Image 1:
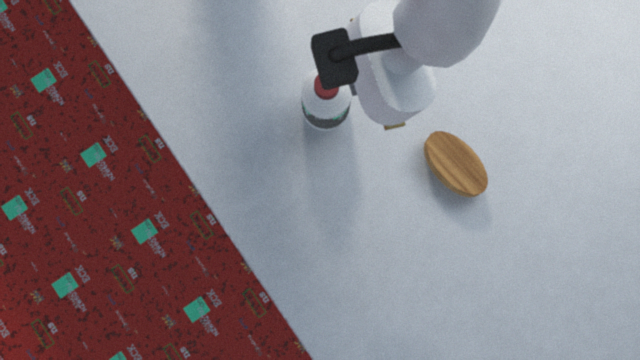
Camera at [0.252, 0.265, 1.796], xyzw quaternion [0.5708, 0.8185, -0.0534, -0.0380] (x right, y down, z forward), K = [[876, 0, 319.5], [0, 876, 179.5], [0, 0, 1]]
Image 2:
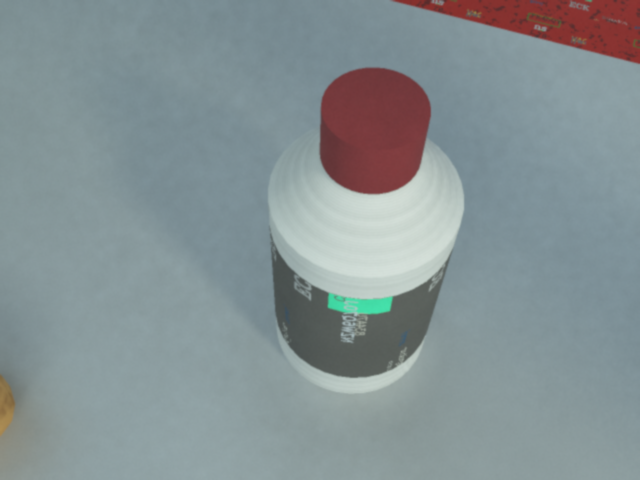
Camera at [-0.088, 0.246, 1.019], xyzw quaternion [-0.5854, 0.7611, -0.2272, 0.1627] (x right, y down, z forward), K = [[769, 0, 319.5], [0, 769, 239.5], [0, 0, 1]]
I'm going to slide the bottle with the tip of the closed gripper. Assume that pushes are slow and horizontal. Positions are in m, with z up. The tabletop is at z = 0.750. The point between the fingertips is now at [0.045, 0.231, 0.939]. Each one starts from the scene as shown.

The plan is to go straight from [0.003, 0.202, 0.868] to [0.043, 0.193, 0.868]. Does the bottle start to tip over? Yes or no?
Yes

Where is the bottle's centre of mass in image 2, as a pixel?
[358, 254]

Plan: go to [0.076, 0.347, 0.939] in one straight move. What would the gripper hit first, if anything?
Nothing

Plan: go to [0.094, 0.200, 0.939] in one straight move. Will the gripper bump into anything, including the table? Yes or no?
No

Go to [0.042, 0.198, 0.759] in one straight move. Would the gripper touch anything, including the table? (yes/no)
yes
